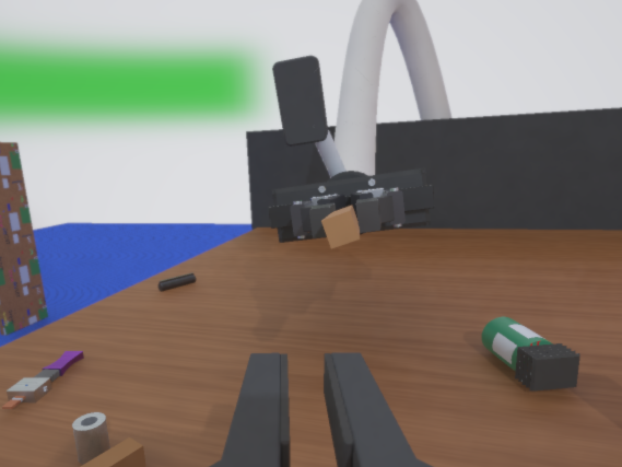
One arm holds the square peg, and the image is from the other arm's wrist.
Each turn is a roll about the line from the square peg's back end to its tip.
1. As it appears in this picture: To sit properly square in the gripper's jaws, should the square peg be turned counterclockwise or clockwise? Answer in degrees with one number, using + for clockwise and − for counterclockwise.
12
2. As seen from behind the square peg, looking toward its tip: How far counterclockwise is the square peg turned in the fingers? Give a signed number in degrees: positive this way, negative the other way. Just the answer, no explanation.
-12
